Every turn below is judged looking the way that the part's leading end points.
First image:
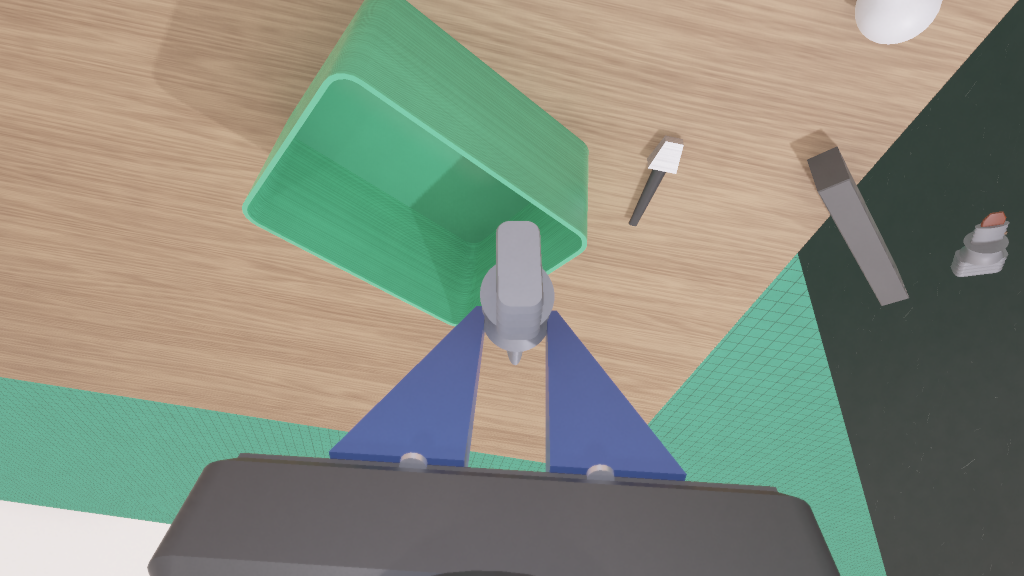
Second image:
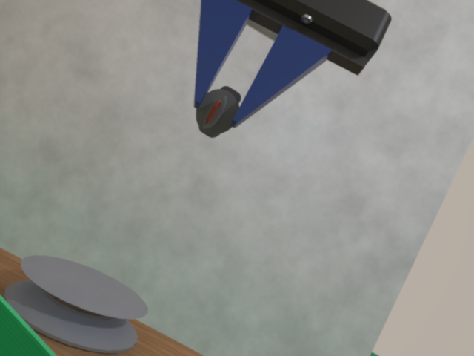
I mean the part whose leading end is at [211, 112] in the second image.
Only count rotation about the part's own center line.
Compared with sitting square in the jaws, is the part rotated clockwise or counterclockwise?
counterclockwise
